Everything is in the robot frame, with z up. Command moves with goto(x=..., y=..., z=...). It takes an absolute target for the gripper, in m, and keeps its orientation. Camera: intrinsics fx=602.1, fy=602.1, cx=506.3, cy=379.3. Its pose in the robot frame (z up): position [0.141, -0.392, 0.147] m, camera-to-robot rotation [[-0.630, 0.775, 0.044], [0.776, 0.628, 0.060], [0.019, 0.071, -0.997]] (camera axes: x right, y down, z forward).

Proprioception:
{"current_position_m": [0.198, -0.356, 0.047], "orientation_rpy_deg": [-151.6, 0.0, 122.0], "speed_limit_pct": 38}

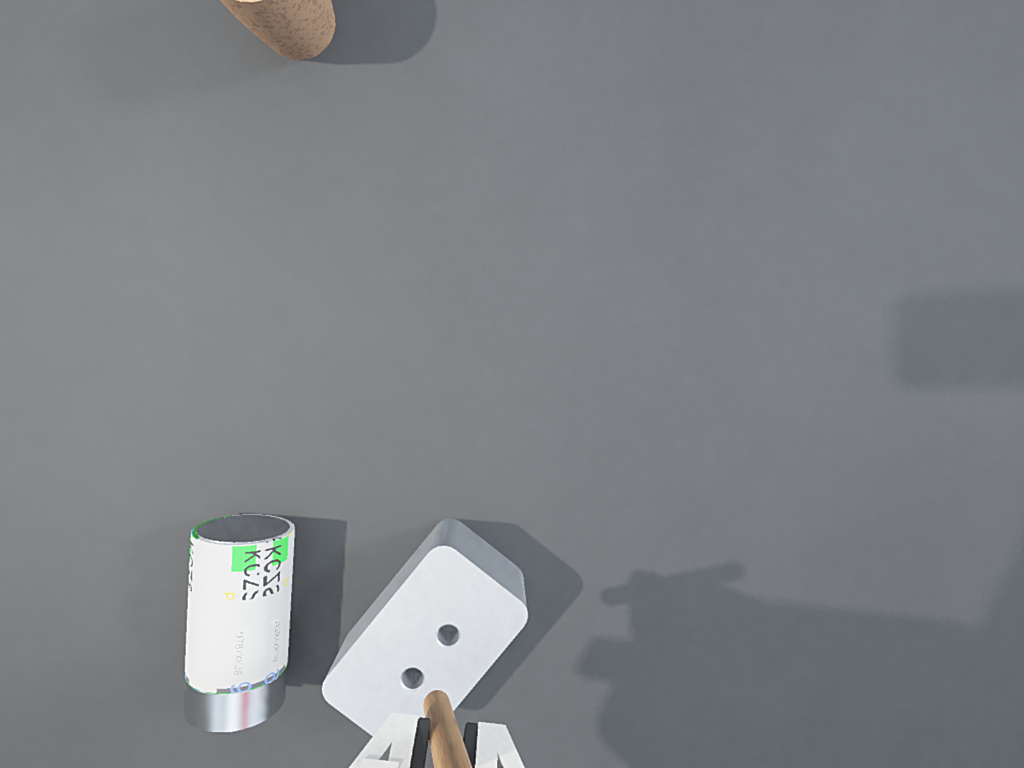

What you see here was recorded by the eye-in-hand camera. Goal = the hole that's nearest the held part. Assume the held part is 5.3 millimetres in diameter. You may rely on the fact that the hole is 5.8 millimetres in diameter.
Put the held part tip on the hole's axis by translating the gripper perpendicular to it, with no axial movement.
goto(x=0.202, y=-0.354, z=0.047)
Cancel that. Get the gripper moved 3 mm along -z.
goto(x=0.198, y=-0.356, z=0.044)
